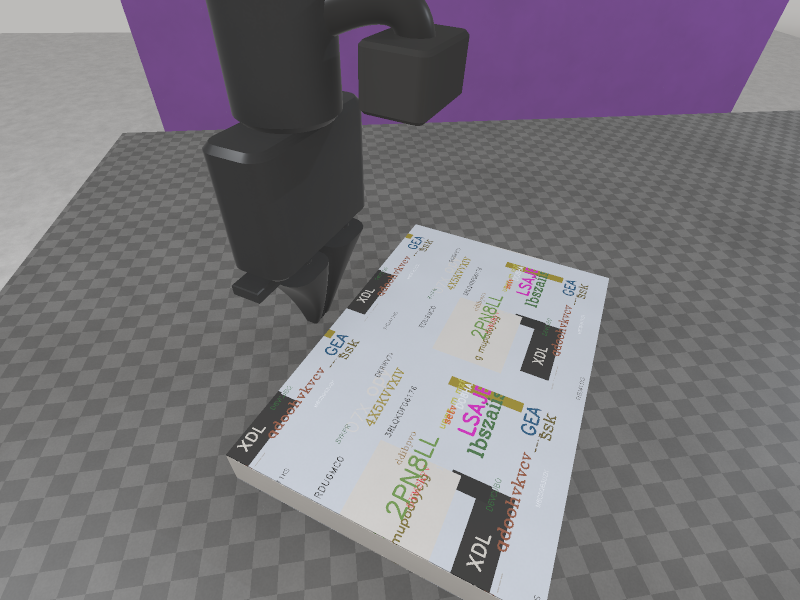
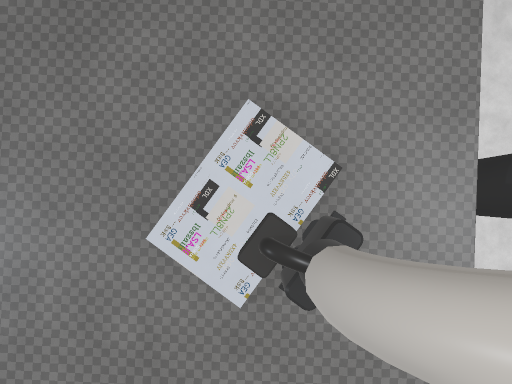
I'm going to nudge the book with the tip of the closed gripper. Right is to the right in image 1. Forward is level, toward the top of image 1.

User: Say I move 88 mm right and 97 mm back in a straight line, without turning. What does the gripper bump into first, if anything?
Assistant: The book
